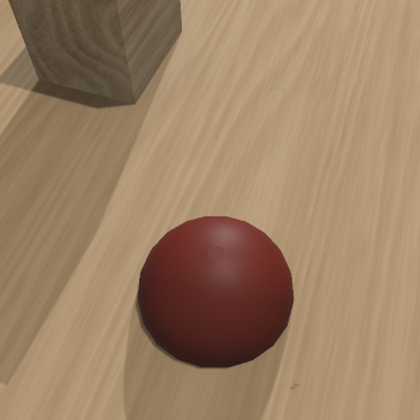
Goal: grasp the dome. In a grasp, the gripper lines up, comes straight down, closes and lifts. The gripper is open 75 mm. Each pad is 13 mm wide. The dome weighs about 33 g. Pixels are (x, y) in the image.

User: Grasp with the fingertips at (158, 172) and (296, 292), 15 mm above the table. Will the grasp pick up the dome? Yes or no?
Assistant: No
